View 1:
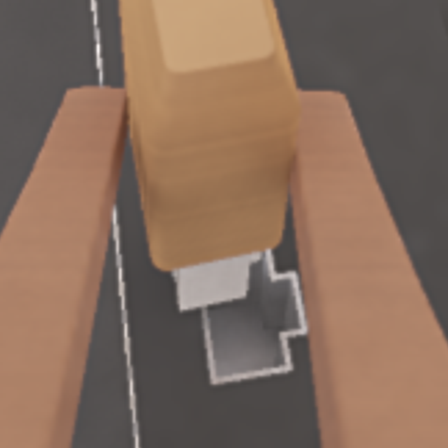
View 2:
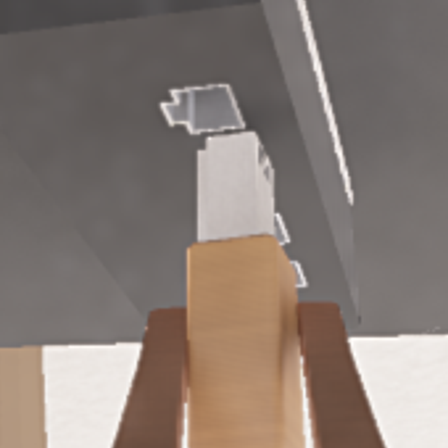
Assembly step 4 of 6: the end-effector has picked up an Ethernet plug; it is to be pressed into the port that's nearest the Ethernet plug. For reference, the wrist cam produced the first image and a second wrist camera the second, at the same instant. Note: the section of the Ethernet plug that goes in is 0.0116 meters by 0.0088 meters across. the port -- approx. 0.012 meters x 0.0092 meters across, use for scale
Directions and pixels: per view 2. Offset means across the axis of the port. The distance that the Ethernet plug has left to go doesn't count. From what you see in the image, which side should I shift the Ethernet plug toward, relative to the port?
The left
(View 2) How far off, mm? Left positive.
-4 mm
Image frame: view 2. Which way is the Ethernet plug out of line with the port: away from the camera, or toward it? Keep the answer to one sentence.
It is out of line away from the camera.
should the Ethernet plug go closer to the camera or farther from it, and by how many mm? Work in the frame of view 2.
closer to the camera, 5 mm
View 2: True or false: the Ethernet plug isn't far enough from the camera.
False
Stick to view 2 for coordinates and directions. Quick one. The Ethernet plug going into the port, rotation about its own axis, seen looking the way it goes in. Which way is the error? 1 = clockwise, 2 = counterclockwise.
2
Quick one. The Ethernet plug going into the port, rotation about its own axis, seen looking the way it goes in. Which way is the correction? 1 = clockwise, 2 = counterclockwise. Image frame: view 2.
1
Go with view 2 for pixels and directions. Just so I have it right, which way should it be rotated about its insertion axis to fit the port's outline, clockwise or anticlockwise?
Clockwise
